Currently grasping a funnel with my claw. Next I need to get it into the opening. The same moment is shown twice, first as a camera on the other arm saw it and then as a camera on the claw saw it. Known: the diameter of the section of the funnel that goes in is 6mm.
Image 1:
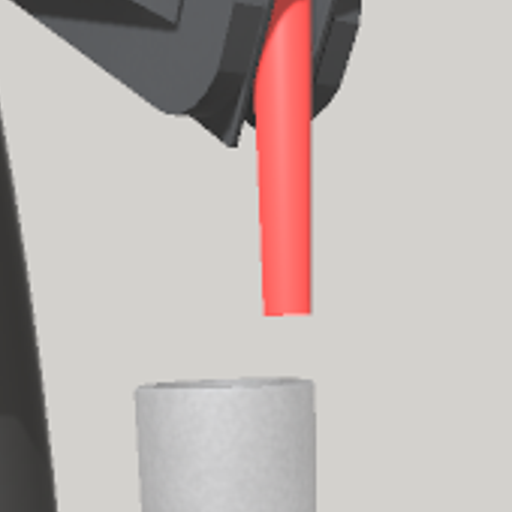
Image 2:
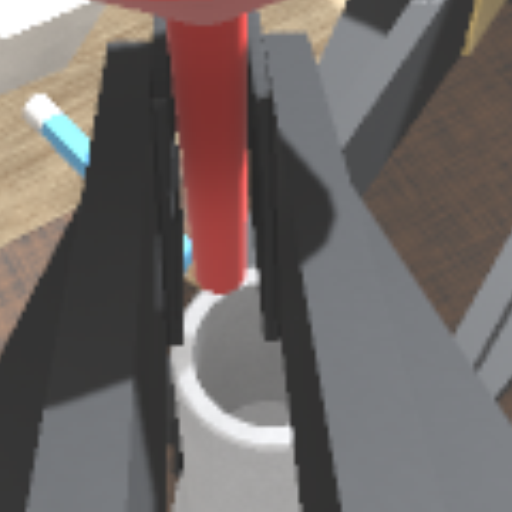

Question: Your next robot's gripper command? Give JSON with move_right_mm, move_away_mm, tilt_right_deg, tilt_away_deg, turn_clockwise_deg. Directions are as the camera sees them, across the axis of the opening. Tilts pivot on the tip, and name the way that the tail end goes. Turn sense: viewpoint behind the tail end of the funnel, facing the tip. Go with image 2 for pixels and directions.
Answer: {"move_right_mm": 4.5, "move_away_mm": -5.2, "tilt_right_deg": 0, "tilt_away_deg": 0, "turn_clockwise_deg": 0}
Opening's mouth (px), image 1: [224, 383]
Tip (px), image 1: [287, 315]
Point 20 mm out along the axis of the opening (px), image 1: [217, 176]
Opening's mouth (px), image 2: [270, 352]
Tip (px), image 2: [220, 271]
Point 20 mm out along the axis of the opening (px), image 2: [270, 248]
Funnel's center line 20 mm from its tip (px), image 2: [213, 154]
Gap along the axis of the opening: 6.6 mm
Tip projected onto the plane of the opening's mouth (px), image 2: [221, 303]
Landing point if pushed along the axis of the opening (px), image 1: [288, 381]
